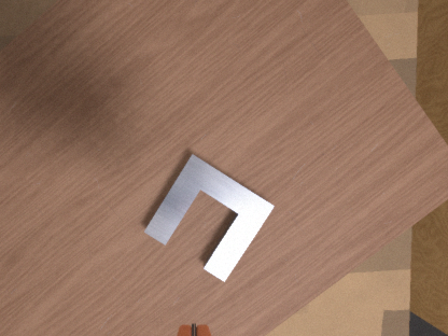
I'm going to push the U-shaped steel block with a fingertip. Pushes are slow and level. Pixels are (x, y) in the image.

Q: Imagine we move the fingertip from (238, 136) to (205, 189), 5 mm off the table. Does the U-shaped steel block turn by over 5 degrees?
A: Yes.

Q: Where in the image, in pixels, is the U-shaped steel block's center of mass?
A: (211, 212)
